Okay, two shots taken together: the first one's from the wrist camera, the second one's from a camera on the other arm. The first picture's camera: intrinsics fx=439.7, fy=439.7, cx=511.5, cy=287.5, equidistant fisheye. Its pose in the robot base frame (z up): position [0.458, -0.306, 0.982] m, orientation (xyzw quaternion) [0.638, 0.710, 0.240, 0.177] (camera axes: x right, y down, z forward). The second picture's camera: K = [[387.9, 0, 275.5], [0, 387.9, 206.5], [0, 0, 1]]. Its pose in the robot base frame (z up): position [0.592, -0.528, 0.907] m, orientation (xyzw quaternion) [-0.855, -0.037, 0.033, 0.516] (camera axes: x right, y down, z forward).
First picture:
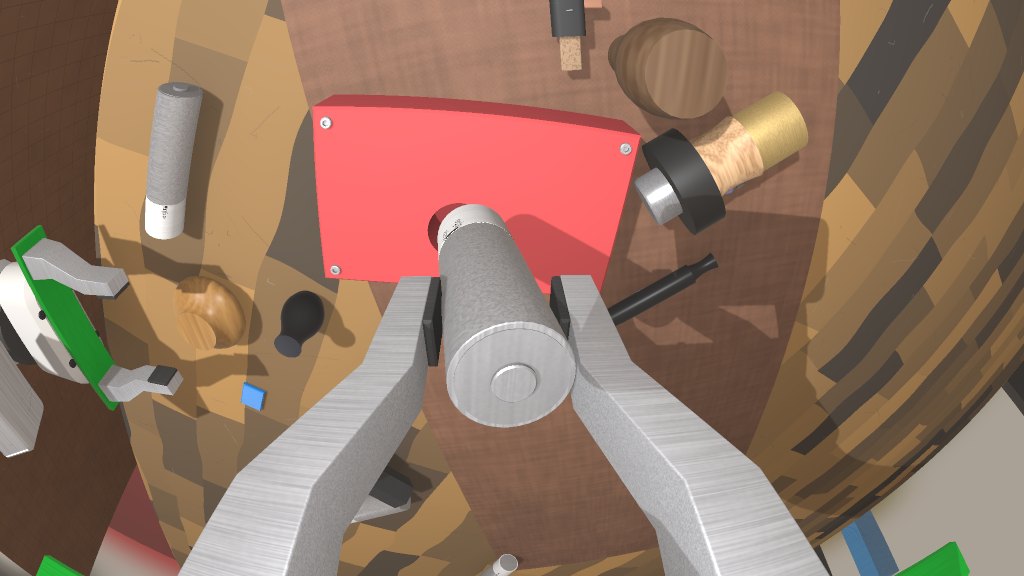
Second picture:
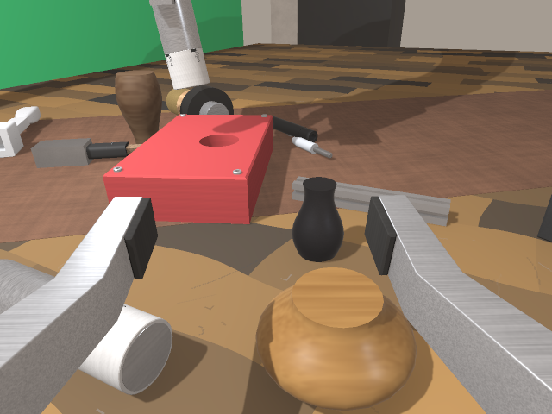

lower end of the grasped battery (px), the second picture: (192, 86)
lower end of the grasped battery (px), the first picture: (472, 237)
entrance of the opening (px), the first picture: (459, 232)
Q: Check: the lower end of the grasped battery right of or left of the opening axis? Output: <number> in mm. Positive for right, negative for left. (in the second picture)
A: -12
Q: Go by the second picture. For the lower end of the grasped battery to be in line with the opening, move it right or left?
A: right
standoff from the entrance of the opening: 31 mm
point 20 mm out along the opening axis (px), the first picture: (456, 259)
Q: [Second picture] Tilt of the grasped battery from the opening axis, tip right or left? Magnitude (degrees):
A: right, 8 degrees
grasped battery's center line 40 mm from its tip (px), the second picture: (173, 10)
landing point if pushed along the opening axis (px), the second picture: (197, 137)
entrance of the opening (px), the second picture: (219, 140)
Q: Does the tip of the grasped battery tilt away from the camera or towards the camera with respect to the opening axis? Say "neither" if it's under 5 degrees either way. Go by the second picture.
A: towards
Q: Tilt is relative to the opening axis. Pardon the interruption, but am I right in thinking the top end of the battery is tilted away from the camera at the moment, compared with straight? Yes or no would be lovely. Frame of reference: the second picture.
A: Yes
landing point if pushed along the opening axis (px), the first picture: (474, 198)
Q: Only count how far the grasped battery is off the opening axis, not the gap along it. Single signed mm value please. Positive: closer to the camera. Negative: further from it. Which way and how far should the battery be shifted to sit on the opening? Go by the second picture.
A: 8
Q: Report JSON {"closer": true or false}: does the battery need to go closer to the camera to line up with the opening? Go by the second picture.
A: {"closer": true}
